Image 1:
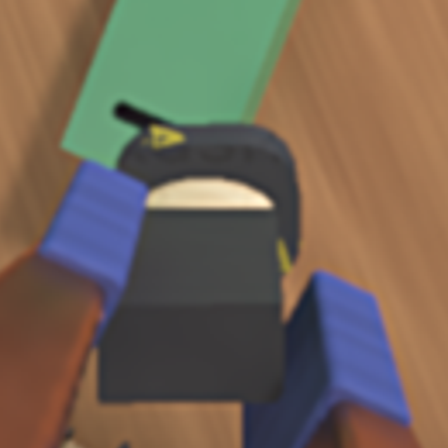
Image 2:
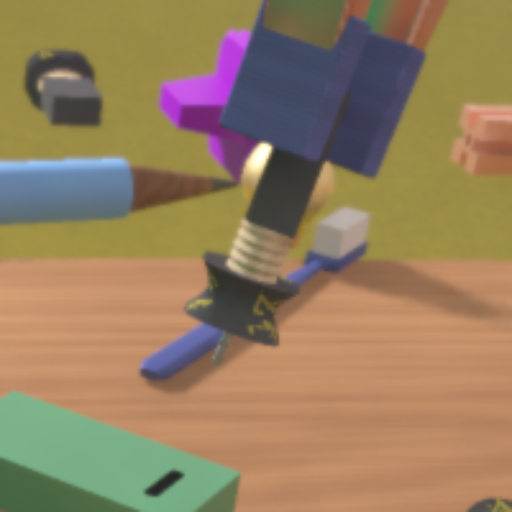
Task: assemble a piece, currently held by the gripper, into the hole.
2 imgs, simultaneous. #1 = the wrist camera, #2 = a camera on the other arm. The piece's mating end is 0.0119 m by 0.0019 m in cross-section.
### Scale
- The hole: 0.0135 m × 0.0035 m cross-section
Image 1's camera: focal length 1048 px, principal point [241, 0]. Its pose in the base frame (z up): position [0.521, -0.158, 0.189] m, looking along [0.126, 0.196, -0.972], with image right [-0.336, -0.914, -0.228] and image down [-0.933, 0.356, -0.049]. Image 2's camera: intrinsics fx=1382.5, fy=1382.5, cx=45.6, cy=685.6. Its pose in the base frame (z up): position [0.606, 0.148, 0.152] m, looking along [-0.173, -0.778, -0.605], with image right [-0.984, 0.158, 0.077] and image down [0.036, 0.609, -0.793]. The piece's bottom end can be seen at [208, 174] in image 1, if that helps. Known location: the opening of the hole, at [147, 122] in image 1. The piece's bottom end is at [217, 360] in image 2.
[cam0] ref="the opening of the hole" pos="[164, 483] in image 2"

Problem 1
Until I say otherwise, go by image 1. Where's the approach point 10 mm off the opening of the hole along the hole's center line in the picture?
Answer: [128, 126]
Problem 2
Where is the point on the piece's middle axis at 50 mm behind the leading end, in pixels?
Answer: [193, 326]
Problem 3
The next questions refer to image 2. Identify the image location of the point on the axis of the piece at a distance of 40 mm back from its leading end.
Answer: [291, 168]
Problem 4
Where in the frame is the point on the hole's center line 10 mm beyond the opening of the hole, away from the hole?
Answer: [170, 440]
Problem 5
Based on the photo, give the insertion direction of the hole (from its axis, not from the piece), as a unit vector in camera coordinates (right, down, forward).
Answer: [-0.08, 0.79, 0.60]
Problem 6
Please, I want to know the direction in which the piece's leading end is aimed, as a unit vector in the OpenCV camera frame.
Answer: [-0.31, 0.85, 0.42]
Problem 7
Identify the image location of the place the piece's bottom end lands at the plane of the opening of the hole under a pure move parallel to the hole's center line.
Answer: [202, 452]
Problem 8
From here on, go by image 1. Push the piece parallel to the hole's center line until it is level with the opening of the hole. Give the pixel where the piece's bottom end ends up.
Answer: [240, 160]
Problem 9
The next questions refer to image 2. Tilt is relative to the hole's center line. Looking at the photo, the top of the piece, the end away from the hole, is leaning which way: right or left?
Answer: right
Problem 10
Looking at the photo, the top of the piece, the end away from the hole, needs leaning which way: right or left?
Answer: left
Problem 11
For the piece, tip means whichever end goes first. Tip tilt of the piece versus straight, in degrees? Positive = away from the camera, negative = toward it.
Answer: -12.7°
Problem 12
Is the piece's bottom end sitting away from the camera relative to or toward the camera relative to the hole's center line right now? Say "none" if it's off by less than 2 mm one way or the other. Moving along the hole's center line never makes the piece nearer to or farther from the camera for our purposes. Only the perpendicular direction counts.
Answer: Away
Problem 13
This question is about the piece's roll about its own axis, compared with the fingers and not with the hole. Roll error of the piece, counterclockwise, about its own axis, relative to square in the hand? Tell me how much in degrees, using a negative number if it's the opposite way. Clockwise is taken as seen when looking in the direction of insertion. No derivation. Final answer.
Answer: +27.2
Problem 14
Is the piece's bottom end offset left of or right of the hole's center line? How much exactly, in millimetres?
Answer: Right, 7.0 mm
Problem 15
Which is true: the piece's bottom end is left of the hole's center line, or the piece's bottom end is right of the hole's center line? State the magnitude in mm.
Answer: Right, 7.0 mm
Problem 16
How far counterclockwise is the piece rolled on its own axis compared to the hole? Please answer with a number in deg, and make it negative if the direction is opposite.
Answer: +21.2
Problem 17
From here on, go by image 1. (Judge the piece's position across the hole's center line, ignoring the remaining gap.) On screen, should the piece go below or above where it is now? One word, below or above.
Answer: above
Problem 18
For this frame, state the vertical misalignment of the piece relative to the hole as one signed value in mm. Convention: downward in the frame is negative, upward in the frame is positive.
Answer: -11.0 mm
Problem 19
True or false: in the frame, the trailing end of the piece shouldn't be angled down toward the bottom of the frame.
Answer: True
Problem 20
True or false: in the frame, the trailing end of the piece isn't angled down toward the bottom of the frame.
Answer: False
